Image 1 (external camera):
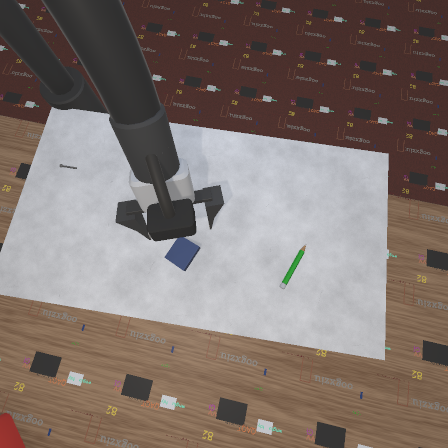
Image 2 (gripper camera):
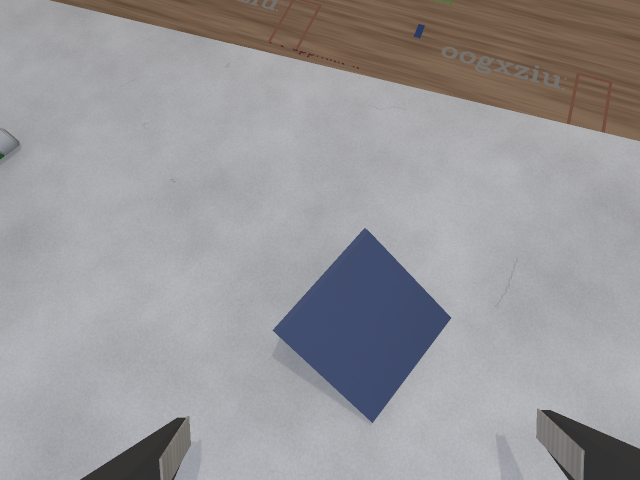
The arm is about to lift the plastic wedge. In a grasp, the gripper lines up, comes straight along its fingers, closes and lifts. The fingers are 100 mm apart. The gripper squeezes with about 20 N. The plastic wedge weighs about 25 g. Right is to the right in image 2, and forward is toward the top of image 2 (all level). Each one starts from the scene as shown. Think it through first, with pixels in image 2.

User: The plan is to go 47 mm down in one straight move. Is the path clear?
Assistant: Path of the gripper's tip: (362, 426) to (351, 410)
Height above the table: 27 mm to -20 mm
After 26 mm, a finger hits the table at (215, 430).
Answer: No.

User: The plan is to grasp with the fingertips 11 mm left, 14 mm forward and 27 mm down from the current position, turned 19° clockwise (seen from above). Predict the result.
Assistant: Open fingertips: (202, 332) and (457, 418)
Their height above the table: 0 mm
Way in: a finger hits the table at (196, 344).
Answer: A finger hits the table on the way in.

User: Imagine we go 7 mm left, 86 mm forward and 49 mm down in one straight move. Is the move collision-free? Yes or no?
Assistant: Path of the gripper's tip: (362, 426) to (331, 219)
Height above the table: 27 mm to -22 mm
After 52 mm, a finger hits the table at (216, 305).
Answer: No
